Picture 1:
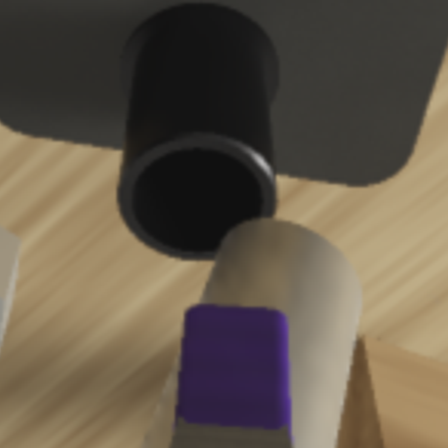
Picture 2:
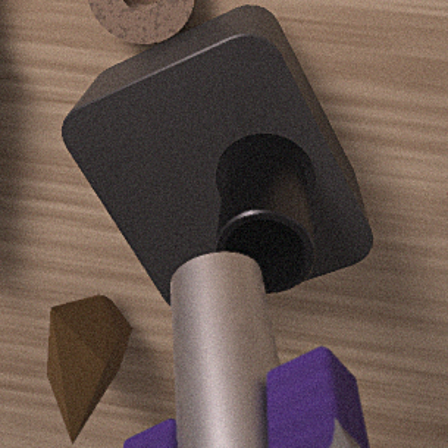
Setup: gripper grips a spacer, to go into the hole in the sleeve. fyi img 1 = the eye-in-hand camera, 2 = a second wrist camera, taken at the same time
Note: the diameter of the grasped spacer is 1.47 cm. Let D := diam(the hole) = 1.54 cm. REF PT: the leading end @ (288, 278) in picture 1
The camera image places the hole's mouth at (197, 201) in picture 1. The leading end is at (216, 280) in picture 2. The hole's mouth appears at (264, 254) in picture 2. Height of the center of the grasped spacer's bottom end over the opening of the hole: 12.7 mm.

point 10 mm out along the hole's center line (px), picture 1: (195, 276)
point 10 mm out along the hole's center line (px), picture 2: (264, 298)
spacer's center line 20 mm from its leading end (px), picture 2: (235, 433)
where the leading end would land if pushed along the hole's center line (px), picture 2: (222, 226)
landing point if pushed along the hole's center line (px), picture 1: (278, 182)

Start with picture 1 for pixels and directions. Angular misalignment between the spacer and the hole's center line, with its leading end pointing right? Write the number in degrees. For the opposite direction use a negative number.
19

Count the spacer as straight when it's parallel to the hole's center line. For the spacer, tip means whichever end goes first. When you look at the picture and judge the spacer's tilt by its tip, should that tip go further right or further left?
The tip should go further left.

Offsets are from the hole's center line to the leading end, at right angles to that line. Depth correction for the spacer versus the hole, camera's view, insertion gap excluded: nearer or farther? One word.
farther

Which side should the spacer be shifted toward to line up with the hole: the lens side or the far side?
the far side

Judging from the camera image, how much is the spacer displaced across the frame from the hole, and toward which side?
9 mm toward the right
